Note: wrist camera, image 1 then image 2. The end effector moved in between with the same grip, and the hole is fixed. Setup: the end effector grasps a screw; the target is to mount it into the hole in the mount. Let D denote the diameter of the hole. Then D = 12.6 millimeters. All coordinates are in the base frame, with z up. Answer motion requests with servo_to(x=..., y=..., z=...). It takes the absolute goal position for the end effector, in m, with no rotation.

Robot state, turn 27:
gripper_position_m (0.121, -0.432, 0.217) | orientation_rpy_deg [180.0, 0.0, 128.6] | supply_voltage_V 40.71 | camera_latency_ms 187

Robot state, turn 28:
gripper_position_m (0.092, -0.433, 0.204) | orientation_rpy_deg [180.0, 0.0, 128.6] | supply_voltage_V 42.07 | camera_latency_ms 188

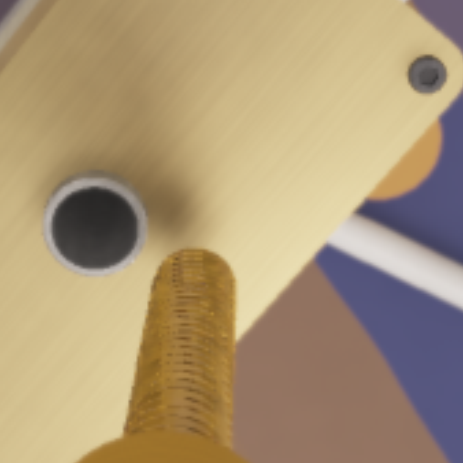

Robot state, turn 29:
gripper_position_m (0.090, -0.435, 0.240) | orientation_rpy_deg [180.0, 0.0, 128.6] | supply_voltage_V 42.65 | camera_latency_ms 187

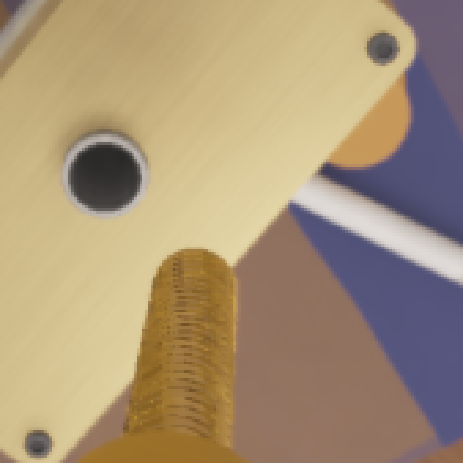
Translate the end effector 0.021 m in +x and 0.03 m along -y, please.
servo_to(x=0.111, y=-0.465, z=0.240)
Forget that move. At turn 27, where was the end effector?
(0.121, -0.432, 0.217)
